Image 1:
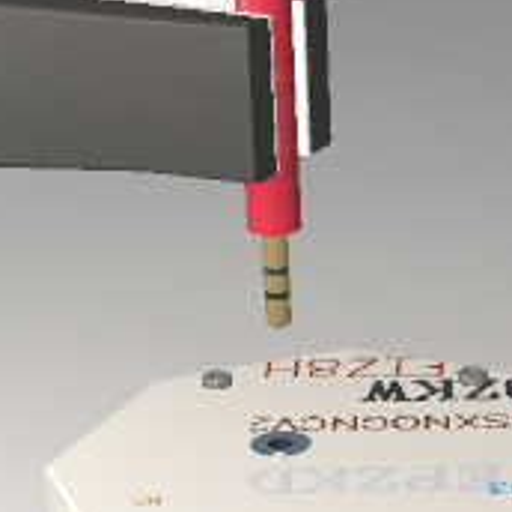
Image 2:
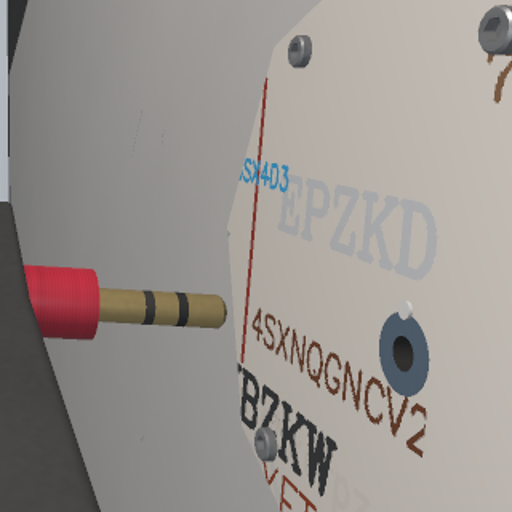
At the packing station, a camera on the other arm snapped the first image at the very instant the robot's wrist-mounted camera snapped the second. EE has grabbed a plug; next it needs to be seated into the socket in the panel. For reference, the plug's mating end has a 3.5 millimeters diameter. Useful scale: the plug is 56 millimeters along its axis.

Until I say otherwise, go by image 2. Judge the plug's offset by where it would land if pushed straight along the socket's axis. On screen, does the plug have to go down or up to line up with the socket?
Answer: Down
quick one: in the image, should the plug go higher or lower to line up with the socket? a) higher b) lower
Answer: b
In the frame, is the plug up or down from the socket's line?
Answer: It's up from the line in the frame.
